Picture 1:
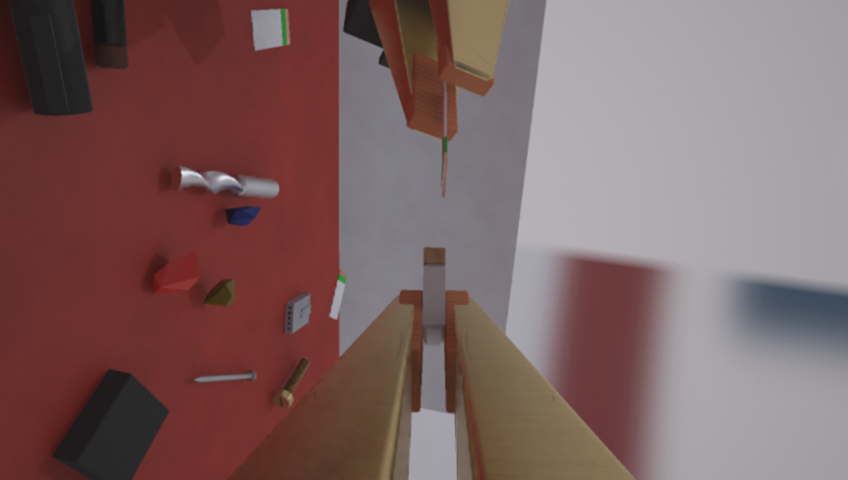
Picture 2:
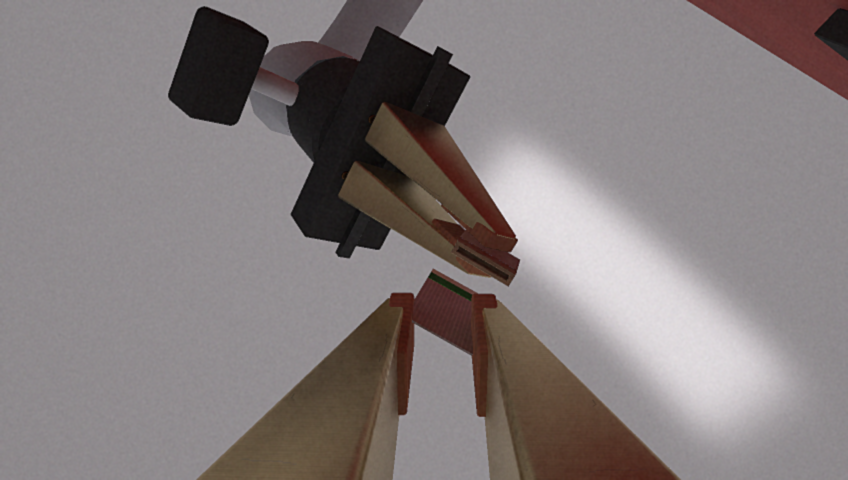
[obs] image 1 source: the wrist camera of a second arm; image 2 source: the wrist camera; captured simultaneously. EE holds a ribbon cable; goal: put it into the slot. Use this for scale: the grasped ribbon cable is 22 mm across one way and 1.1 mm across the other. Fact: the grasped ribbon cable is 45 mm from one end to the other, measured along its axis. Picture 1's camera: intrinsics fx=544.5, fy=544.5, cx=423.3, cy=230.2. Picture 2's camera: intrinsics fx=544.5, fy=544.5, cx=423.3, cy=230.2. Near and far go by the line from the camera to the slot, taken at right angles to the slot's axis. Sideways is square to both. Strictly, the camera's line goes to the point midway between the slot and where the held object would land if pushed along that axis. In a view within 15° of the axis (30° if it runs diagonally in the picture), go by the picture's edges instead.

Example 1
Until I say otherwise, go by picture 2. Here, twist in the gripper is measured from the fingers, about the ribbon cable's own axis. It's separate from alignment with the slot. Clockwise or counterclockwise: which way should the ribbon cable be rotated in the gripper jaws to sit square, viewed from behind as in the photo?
Counterclockwise
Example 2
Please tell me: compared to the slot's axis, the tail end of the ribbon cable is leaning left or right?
Right
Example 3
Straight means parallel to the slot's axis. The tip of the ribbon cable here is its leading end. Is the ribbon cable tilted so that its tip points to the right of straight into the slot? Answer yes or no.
no
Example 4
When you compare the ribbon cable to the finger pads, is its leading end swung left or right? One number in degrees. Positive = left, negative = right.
-9
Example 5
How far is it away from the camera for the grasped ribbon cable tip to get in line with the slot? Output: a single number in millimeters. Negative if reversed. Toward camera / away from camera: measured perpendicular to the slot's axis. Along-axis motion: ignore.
-3
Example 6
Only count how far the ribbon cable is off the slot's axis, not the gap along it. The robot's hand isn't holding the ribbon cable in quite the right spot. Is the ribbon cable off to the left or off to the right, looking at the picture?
It's off to the left.
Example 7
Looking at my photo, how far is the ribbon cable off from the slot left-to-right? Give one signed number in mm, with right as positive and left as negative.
-4 mm
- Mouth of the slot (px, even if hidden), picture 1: (434, 261)
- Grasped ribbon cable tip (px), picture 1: (444, 181)
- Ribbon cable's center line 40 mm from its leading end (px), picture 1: (443, 85)
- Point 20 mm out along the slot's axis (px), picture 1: (434, 204)
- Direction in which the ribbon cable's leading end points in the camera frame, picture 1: [-0.01, 0.90, -0.43]
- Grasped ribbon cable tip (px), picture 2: (459, 284)
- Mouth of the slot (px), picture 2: (482, 263)
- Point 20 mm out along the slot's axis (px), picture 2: (475, 277)
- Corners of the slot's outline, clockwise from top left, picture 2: (459, 246), (509, 275), (506, 280), (456, 251)
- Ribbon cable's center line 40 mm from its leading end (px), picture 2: (440, 328)
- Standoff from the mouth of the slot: 27 mm
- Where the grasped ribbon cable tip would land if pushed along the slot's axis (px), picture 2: (470, 264)
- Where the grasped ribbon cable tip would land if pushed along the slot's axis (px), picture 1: (444, 257)
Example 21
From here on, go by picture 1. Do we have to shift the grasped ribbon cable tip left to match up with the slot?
Yes
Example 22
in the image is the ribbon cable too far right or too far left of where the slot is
too far right
